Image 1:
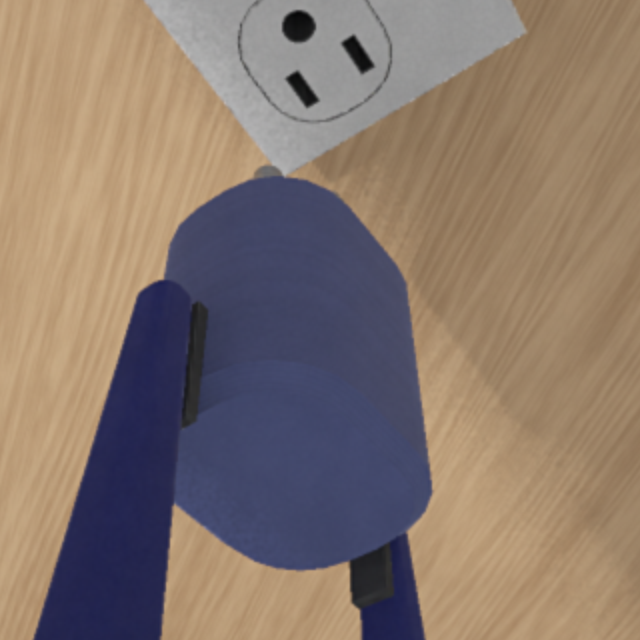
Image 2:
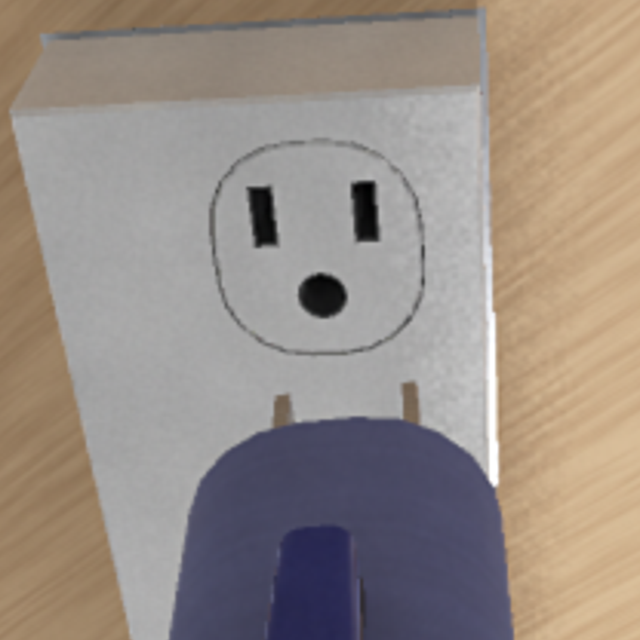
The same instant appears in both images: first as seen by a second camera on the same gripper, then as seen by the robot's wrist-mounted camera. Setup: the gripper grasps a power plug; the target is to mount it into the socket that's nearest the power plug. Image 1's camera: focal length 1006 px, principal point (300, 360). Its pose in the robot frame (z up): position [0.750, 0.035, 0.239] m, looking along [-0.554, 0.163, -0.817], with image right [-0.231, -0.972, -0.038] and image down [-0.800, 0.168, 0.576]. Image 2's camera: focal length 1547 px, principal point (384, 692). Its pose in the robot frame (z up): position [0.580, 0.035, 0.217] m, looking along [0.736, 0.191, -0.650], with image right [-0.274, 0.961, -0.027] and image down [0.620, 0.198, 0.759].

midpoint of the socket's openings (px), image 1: (315, 51)
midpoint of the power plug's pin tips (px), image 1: (290, 202)
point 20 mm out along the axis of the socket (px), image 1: (321, 100)
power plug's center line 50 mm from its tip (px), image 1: (288, 432)
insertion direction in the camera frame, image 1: [-0.04, -0.66, 0.75]
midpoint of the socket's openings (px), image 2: (318, 253)
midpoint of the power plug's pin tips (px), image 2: (356, 455)
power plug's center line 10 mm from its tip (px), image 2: (355, 512)
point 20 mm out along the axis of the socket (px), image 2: (306, 331)
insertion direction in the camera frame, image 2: [0.04, -0.67, 0.74]
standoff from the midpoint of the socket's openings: 0.0465 m
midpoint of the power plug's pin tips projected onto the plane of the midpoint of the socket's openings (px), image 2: (375, 251)
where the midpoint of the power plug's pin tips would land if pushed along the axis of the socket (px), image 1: (283, 70)
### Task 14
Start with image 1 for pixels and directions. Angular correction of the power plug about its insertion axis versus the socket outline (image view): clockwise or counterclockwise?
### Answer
clockwise
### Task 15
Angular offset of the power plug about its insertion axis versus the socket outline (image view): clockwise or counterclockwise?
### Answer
counterclockwise
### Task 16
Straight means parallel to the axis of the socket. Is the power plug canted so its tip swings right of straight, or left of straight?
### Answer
Right
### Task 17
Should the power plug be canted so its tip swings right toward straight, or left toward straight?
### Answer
Left
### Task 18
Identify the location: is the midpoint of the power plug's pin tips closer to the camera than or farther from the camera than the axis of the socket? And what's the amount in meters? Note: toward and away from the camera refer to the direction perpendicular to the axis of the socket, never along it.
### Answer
farther, 0.0033 m
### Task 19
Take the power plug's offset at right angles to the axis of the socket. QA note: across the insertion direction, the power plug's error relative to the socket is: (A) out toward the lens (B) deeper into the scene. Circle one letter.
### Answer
B
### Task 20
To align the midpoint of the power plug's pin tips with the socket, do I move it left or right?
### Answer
right
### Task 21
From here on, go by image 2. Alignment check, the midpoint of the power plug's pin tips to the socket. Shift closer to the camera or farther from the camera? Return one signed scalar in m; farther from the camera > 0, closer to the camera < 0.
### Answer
0.0012
